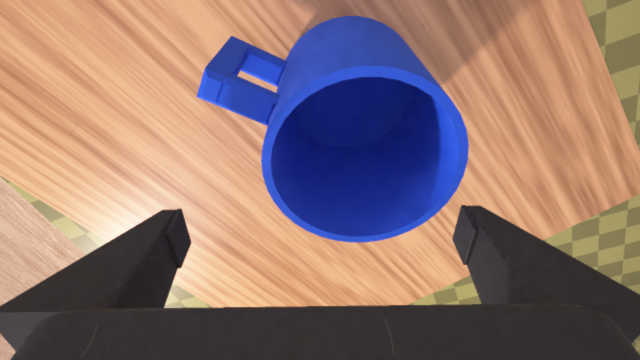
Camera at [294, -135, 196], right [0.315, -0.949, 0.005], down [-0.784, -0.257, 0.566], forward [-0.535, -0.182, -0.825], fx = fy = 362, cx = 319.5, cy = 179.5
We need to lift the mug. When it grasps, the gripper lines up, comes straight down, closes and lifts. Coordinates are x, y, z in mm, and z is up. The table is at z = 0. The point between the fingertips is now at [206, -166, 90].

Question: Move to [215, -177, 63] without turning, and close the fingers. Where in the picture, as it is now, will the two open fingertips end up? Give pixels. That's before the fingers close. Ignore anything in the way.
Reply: [234, 174] and [470, 171]

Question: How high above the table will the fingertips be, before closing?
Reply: 63 mm

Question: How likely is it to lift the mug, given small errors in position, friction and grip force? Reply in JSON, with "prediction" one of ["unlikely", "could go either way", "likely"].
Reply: {"prediction": "likely"}
